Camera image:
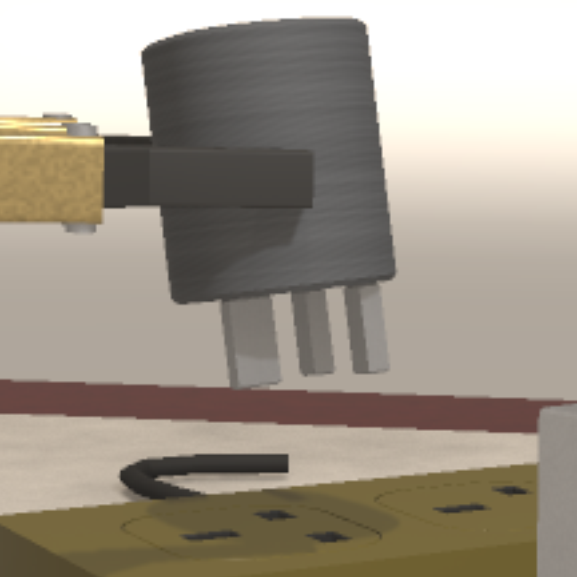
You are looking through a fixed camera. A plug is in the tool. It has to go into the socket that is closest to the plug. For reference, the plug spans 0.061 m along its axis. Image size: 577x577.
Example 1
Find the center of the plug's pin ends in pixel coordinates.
(295,381)

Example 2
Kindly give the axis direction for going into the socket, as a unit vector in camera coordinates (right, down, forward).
[-0.02, 0.99, 0.11]

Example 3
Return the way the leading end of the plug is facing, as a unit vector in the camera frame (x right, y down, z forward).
[0.11, 0.99, 0.04]

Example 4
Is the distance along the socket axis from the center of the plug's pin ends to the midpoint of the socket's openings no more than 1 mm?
No

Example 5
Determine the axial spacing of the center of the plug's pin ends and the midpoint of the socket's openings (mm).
25.6 mm

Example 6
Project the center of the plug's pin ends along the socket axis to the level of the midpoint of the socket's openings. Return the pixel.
(295,523)

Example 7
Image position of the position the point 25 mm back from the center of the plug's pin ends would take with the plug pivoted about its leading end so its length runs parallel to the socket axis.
(295,239)

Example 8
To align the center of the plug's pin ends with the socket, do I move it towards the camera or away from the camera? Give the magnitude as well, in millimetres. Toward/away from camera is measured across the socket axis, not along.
Hard to tell from this view: probably between 9.0 mm towards and 1.0 mm away. I'd look again from closer, or from another side.

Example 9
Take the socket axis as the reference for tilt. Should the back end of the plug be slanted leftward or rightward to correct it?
It should be slanted rightward.

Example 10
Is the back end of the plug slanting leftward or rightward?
It slants leftward.

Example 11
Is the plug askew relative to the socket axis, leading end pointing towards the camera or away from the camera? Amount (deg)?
Towards, 5°
